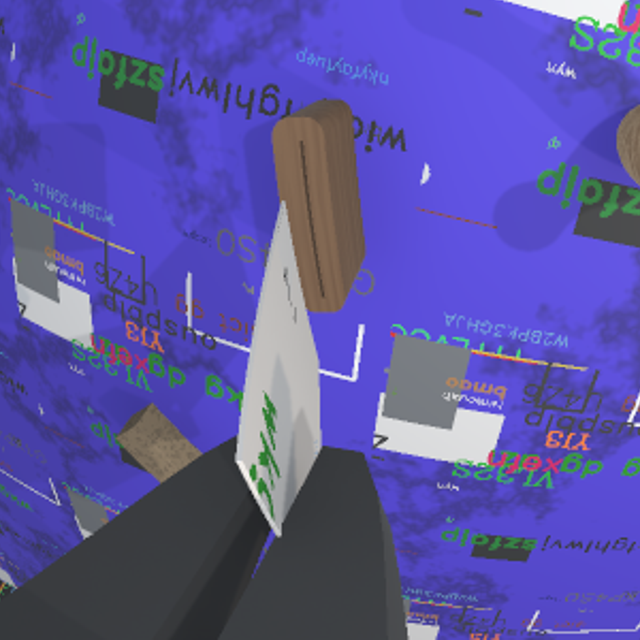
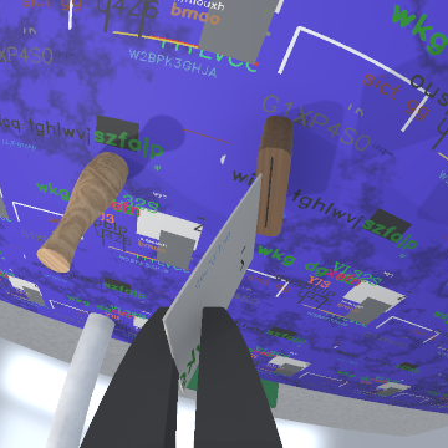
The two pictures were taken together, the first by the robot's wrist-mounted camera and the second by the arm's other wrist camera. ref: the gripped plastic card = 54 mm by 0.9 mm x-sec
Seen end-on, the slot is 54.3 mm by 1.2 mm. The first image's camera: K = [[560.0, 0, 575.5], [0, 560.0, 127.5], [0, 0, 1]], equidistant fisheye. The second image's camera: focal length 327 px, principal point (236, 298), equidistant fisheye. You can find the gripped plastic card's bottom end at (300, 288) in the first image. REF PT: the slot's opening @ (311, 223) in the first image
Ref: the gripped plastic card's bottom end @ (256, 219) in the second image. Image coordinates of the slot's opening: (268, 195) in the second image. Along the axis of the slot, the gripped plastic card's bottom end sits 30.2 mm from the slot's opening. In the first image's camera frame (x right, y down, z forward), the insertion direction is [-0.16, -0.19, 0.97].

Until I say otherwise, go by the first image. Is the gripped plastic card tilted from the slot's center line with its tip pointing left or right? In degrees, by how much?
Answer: Left, 12.4°

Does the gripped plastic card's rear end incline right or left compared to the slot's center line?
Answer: Right

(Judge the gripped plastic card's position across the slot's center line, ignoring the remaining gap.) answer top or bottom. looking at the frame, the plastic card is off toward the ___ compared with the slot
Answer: bottom

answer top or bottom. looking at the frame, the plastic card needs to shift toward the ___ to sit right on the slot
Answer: top
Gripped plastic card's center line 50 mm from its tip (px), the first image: (292, 415)
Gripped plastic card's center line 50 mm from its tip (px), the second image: (216, 289)
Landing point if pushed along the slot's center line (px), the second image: (262, 183)
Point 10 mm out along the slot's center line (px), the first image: (302, 234)
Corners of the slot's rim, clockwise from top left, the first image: (299, 144), (303, 144), (324, 294), (321, 294)
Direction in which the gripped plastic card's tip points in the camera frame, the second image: [0.37, -0.72, 0.58]
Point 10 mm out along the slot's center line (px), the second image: (267, 206)

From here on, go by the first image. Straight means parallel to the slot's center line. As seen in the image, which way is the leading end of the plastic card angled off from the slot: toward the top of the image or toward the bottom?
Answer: top

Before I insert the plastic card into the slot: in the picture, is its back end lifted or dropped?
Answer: Dropped
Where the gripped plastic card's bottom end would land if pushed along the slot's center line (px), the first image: (326, 247)

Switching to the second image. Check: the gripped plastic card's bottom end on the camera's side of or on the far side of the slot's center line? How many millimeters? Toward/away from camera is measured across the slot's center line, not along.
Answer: Camera's side, 8 mm

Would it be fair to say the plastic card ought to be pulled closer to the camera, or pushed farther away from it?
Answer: pushed
